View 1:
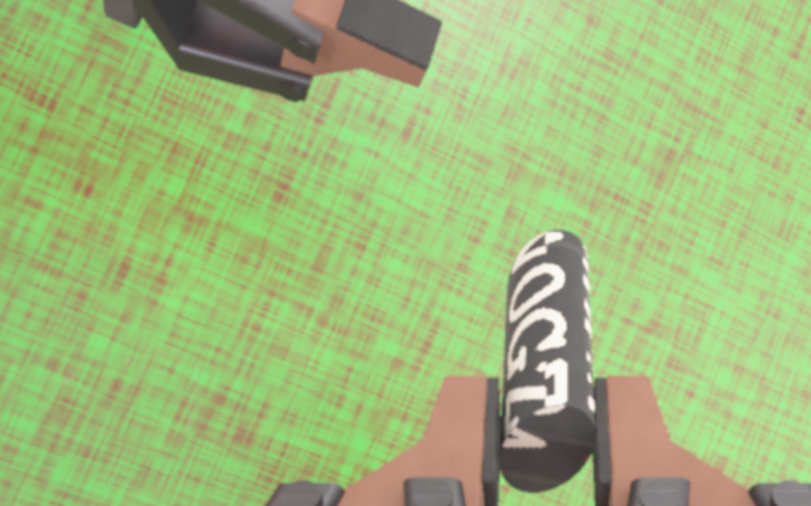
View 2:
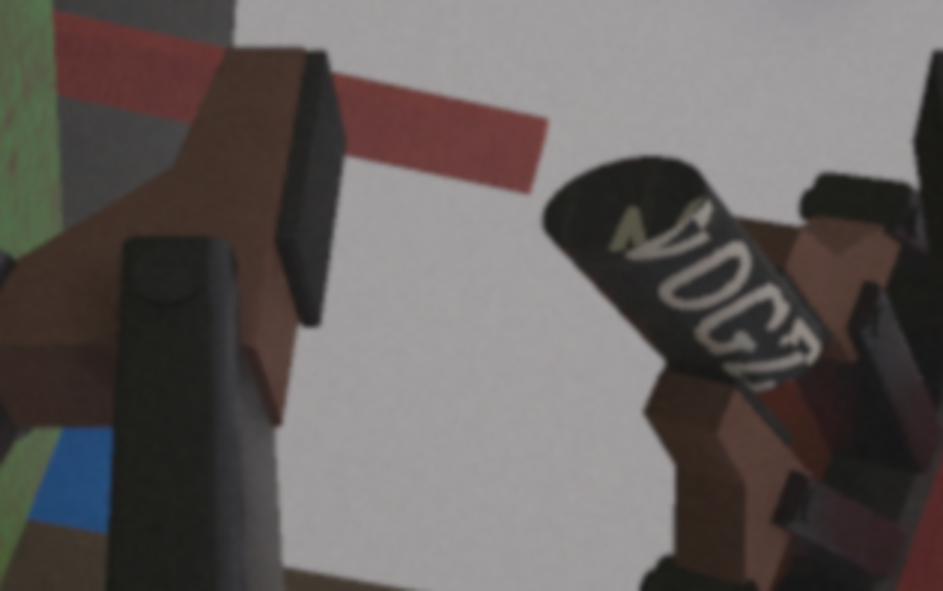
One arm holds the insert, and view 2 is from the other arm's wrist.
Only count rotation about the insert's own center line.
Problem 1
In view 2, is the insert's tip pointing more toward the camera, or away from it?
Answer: Toward
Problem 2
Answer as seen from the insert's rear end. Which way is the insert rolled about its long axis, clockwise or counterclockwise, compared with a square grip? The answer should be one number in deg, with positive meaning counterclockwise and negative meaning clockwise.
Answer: -18
